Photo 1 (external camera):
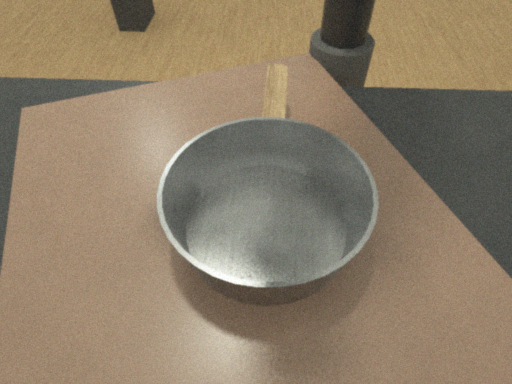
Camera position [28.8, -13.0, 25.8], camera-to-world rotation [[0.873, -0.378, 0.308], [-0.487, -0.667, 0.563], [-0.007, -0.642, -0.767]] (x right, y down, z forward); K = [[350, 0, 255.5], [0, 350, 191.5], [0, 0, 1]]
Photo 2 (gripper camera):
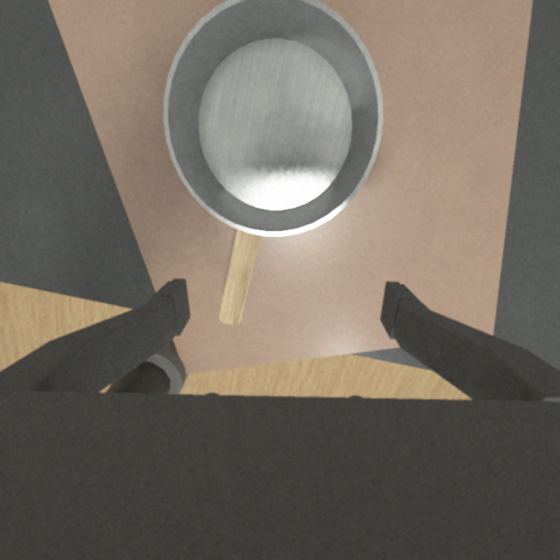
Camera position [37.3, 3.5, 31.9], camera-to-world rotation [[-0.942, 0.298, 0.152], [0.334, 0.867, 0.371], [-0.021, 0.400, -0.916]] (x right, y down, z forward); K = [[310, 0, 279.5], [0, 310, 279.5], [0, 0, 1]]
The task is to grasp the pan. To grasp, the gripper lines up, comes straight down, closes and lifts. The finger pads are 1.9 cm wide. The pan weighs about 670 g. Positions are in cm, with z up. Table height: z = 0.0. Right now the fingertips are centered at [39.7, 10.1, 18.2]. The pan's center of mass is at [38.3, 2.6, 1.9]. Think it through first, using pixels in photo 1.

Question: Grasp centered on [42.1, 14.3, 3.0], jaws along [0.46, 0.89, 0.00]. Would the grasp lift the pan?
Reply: Open fingertips: [241, 84] and [242, 141]
Their height above the table: 3.0 cm
Way in: a finger hits the pan at [231, 121].
Answer: No
